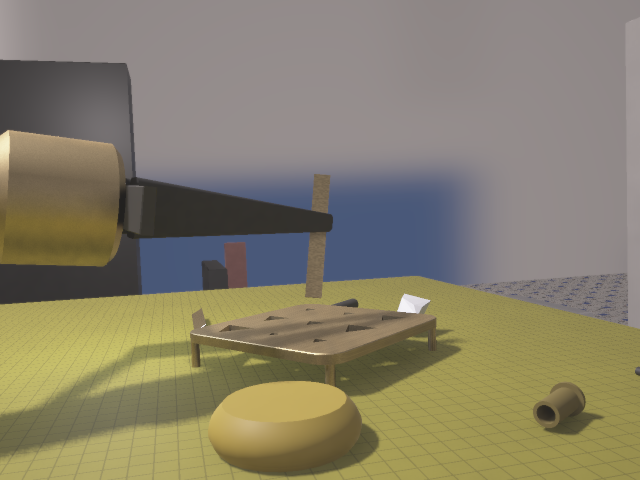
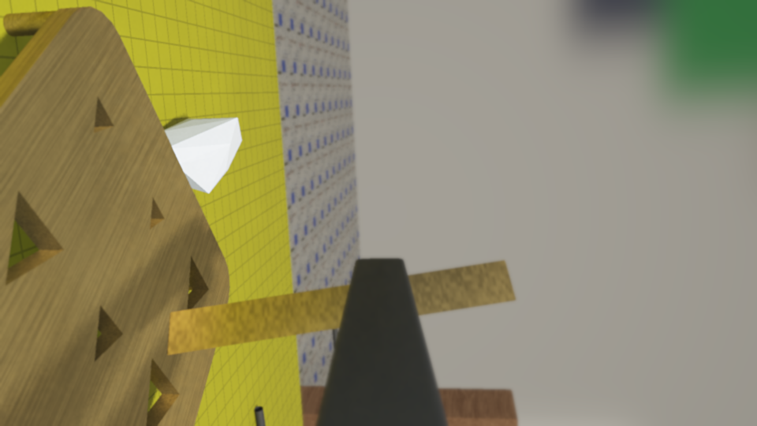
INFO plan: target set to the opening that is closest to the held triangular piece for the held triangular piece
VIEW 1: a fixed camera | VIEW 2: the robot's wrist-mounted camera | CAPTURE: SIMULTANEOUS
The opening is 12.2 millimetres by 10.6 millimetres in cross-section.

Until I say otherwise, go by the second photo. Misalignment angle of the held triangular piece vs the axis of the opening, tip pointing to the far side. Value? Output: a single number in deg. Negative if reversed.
-5

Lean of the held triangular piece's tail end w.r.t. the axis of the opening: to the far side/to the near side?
Far side

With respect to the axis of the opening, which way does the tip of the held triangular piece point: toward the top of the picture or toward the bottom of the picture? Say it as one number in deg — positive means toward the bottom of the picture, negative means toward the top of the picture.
9

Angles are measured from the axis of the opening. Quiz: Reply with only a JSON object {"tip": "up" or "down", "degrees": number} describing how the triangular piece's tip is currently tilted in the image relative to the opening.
{"tip": "down", "degrees": 9}

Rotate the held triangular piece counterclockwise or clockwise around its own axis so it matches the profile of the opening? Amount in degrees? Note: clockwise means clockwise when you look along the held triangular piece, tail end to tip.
Counterclockwise, 21°
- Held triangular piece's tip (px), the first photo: (313, 297)
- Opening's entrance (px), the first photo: (313, 322)
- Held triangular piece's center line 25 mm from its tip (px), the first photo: (316, 256)
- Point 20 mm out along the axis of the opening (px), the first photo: (312, 290)
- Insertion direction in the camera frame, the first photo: [0.04, 1.00, 0.05]
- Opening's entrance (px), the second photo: (106, 333)
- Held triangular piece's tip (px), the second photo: (173, 338)
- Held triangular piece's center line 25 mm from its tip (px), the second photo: (284, 320)
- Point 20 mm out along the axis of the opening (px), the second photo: (191, 334)
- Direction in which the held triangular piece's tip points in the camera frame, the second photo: [-0.99, 0.16, 0.01]
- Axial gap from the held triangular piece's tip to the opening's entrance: 15.5 mm
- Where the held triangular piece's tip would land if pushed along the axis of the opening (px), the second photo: (107, 337)
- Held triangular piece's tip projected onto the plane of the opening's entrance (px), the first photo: (314, 323)

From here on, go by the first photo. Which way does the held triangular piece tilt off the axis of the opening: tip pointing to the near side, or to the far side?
Near side

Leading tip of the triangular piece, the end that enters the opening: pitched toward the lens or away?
Toward the lens
